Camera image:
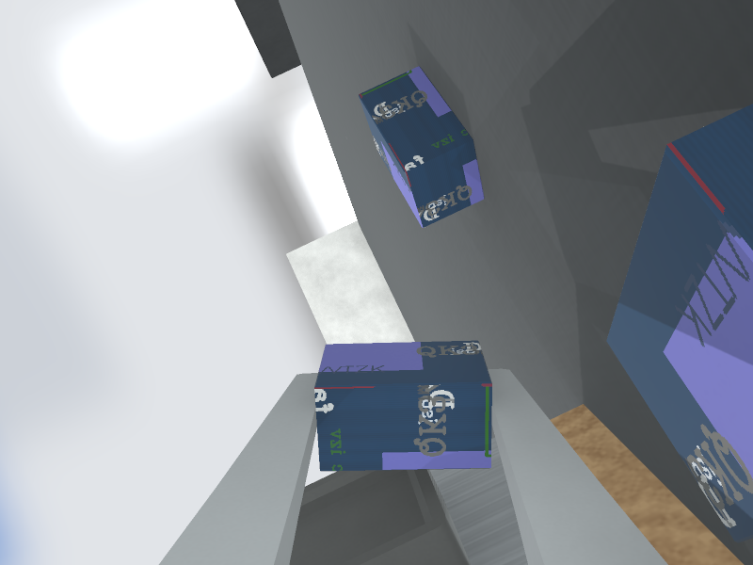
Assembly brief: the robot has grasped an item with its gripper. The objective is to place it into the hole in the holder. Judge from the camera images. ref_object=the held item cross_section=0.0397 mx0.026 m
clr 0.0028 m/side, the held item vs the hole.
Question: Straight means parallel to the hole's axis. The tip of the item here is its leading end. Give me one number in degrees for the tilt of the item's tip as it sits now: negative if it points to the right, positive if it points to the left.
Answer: +22°

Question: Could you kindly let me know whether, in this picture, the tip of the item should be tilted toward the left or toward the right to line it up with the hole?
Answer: The tip should be tilted toward the right.

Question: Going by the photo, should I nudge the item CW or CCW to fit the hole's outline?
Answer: Nudge it 10° CCW.

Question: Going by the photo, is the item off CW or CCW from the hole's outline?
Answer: It's off 10° CW.

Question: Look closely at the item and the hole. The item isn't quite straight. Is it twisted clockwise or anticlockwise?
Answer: clockwise

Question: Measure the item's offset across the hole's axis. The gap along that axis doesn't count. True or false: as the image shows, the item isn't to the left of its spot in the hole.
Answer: True

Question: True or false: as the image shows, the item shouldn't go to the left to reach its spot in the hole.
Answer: False

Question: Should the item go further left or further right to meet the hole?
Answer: left
